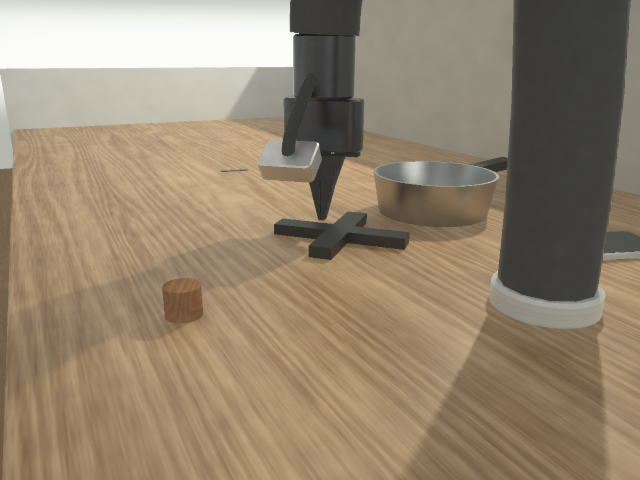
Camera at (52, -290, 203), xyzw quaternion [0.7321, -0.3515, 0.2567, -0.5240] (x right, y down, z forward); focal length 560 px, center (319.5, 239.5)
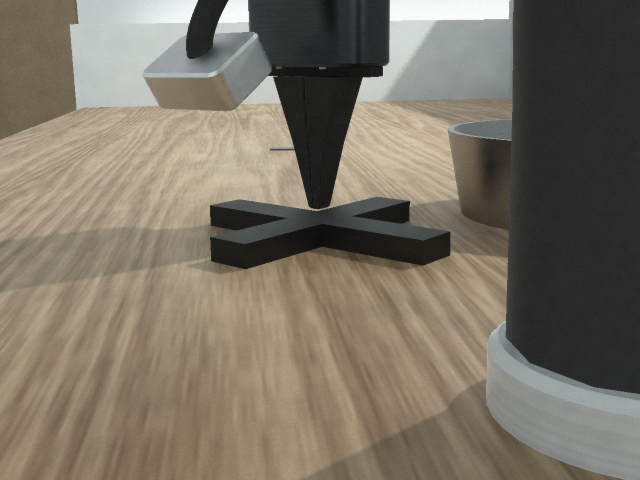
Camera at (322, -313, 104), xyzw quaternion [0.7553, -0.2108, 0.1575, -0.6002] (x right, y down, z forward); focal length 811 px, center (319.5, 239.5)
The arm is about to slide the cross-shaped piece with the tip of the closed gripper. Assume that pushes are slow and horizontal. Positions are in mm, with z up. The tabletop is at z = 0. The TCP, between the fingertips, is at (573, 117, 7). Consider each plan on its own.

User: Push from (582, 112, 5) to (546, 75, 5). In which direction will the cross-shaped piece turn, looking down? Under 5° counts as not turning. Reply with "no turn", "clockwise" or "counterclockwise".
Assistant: no turn

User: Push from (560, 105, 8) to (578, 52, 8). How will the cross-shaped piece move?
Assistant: It slides, and turns clockwise by about 30° (seen from above).

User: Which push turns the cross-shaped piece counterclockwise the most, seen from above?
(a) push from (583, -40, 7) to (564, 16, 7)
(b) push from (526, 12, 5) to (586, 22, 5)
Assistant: (b)

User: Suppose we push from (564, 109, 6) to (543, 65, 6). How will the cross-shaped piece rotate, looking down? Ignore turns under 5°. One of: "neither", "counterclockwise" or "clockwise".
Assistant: neither

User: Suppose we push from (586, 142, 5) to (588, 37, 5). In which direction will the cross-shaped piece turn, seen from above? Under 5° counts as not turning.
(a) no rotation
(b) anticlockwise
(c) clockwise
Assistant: c

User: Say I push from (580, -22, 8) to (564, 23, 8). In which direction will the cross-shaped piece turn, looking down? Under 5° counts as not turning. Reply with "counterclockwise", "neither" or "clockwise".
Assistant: neither

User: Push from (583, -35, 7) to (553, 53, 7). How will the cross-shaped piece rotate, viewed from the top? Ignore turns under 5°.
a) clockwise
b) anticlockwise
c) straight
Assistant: c

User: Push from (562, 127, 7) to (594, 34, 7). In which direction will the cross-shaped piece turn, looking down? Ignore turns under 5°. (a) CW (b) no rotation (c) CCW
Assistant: a

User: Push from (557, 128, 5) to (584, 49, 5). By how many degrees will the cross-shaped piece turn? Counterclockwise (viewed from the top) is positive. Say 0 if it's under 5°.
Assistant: -33

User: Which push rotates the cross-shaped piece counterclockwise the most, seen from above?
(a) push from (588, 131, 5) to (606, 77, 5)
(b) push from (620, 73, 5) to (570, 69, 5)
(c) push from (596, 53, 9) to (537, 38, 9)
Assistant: (b)

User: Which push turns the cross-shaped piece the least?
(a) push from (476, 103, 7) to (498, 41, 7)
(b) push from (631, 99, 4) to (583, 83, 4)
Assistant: (b)
